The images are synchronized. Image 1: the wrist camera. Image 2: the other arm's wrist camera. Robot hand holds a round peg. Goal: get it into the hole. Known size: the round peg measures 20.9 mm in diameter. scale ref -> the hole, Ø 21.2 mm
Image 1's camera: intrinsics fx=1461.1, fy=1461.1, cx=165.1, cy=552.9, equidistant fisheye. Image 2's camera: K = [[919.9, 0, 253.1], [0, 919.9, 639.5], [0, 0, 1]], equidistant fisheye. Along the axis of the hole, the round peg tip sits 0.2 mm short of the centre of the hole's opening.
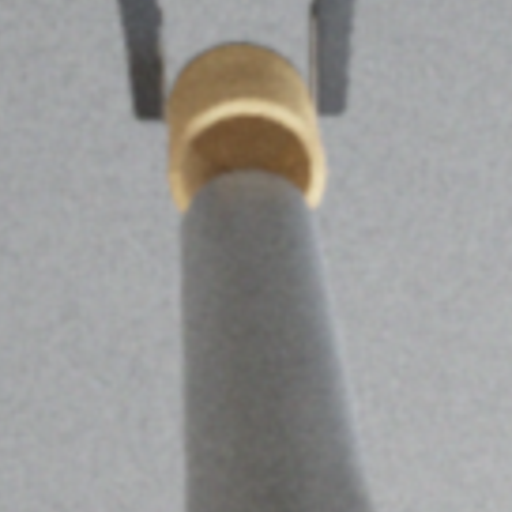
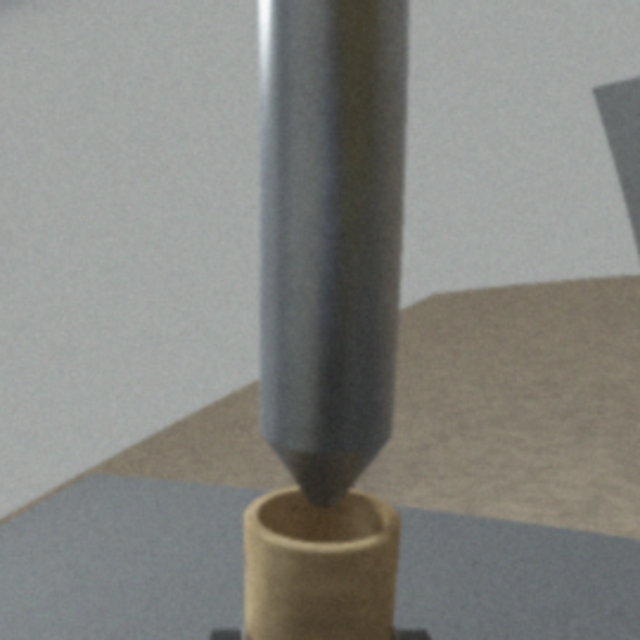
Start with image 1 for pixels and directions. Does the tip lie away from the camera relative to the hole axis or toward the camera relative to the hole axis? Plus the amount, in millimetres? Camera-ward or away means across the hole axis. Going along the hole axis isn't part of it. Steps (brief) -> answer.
Image 1: tip at (244, 200), hole at (246, 174)
Image 2: tip at (323, 501), hole at (323, 514)
Let g be the gap along the axis, d the offset away from image 1's camera, and s the offset to the right in image 1
s ≈ -0.7 mm
In image 1 it looks 4.2 mm out along the axis: 0.4 g + 0.92 d = 4.2
In image 2 it looks 2.0 mm out along the axis: 0.91 g + 0.41 d - 0.07 s = 2.0
Solving: g = 0.1 mm, d = 4.5 mm
Final answer: 4.5 mm away
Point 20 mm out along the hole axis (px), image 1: (252, 228)
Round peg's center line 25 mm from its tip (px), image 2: (328, 353)
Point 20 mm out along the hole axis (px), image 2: (327, 393)
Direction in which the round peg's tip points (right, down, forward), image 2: [0.00, 0.84, 0.54]
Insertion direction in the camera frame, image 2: [0.00, 0.84, 0.54]
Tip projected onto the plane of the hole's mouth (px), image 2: (323, 502)
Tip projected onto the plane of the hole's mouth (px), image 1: (244, 200)
